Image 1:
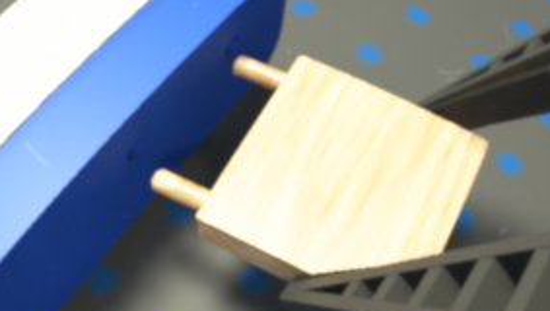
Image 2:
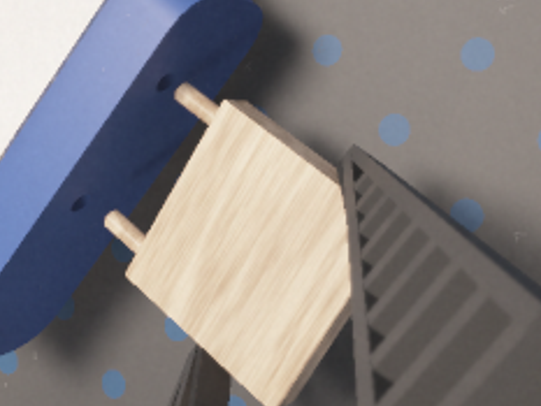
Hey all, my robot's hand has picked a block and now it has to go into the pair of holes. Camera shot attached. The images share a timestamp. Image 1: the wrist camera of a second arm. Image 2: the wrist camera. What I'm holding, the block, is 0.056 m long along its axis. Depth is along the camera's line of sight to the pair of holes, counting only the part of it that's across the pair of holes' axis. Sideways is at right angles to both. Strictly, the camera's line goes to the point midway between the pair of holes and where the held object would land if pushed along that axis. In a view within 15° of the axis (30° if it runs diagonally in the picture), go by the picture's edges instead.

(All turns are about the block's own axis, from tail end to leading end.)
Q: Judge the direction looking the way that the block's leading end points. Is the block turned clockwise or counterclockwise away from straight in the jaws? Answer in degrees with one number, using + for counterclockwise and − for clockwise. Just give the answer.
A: 3
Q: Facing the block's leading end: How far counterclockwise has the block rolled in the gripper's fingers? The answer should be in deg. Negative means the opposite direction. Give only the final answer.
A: -3
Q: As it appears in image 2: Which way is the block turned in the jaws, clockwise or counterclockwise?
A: Counterclockwise
